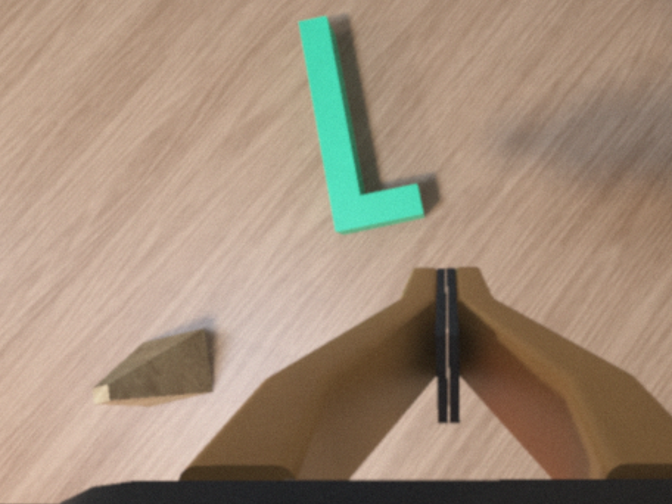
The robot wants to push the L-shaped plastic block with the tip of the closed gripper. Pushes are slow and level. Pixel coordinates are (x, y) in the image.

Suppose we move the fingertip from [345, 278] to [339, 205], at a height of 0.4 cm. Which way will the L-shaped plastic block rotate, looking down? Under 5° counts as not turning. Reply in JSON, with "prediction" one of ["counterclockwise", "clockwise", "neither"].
{"prediction": "neither"}
